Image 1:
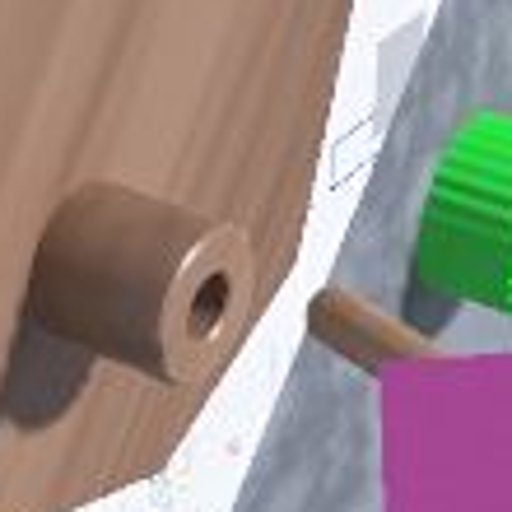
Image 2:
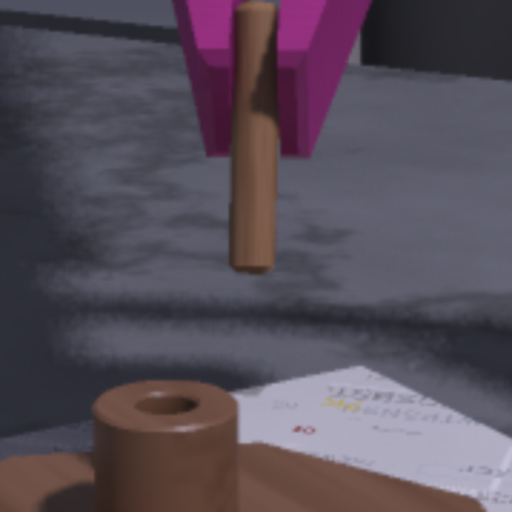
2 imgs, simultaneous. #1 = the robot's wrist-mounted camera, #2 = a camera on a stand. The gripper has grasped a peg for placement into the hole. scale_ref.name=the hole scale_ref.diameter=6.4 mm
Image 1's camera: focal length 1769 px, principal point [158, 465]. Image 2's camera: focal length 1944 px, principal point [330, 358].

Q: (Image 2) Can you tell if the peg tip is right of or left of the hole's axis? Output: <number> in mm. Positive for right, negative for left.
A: 9
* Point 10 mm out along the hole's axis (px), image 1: [306, 346]
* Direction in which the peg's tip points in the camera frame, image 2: [-0.03, 1.00, 0.08]
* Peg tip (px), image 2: [251, 273]
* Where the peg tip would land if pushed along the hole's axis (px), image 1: [182, 253]
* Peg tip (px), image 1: [318, 305]
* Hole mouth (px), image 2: [165, 402]
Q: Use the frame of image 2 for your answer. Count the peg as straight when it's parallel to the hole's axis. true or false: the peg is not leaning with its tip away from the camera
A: true
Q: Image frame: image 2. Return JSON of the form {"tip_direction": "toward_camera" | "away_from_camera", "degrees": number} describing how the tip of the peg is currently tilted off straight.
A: {"tip_direction": "toward_camera", "degrees": 14}
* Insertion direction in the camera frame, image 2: [-0.01, 0.95, 0.32]
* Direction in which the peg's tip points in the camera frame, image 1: [-0.65, -0.51, 0.56]
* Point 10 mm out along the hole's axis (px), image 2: [164, 309]
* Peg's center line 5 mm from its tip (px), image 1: [363, 334]
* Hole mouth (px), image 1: [209, 309]
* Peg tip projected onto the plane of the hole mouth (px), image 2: [251, 397]
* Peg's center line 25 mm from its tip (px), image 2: [257, 23]
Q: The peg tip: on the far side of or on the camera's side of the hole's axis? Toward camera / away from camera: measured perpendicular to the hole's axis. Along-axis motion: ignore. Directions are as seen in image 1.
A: Camera's side
